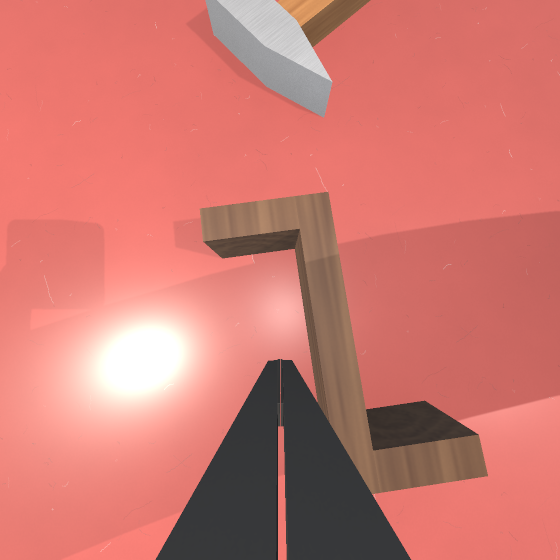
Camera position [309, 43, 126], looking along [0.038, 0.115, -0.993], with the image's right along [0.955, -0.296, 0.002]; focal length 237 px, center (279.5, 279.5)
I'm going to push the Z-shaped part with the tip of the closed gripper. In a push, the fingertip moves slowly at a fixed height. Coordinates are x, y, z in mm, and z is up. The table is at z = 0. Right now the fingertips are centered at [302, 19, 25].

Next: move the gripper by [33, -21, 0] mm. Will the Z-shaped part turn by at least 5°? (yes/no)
yes

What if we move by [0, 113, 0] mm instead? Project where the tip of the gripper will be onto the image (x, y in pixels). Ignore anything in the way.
[208, 130]

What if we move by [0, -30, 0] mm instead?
[302, 442]

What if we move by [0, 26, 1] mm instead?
[262, 309]

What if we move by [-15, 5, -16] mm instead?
[247, 358]
